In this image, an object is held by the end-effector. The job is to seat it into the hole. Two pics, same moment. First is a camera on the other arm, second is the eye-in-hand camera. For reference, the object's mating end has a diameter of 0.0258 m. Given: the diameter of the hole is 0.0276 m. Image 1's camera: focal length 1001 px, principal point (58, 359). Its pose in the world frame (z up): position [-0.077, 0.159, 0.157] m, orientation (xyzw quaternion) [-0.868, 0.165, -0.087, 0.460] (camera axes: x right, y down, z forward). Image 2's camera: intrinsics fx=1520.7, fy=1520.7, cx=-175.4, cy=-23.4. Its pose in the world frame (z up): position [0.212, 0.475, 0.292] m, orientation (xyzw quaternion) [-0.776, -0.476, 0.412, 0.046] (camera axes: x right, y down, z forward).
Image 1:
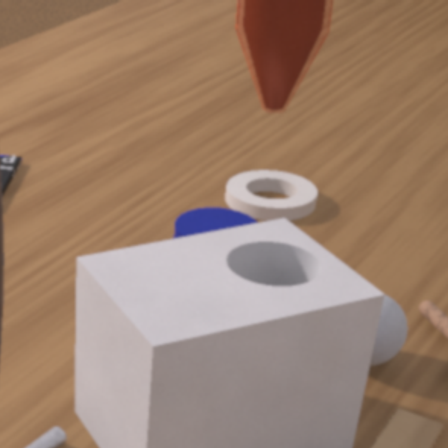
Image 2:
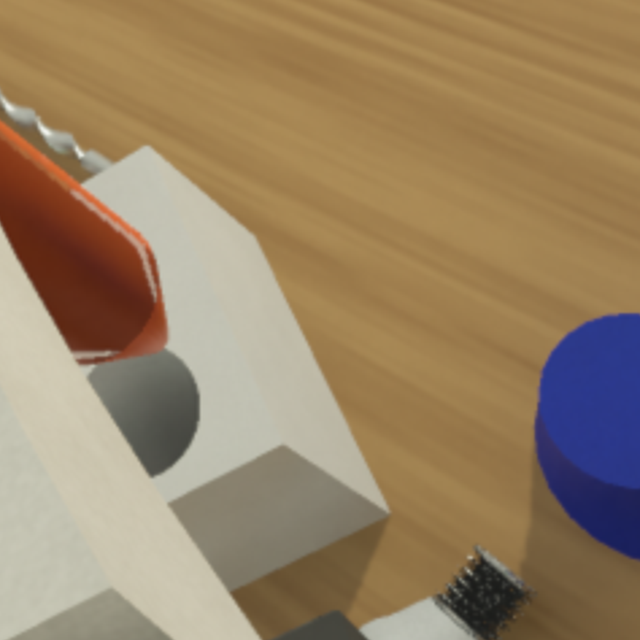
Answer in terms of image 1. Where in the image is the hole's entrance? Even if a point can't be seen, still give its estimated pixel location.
(273, 263)

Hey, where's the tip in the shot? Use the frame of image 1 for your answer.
(274, 109)

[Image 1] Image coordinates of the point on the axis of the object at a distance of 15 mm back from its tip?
(279, 58)

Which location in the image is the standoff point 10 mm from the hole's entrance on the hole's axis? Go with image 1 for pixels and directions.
(277, 232)

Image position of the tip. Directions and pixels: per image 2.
(152, 336)

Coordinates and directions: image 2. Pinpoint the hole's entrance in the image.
(136, 410)

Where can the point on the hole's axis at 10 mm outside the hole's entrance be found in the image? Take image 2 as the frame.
(112, 396)

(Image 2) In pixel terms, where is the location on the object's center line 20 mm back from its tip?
(97, 296)

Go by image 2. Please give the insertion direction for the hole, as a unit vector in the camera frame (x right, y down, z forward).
[0.60, 0.46, 0.66]

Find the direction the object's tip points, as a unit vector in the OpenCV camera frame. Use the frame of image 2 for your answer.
[0.60, 0.48, 0.64]

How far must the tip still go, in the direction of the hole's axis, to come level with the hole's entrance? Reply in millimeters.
38.6 mm

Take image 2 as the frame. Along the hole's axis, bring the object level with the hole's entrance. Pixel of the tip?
(243, 397)

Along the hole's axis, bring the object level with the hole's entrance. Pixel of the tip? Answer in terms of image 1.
(259, 228)

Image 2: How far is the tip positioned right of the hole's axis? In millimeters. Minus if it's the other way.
22.6

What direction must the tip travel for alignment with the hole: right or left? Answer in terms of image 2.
Left

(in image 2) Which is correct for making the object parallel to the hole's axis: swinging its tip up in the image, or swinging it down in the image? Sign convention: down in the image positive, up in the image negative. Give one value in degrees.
-2

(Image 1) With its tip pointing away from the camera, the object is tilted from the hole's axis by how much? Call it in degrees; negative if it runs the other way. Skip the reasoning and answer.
1
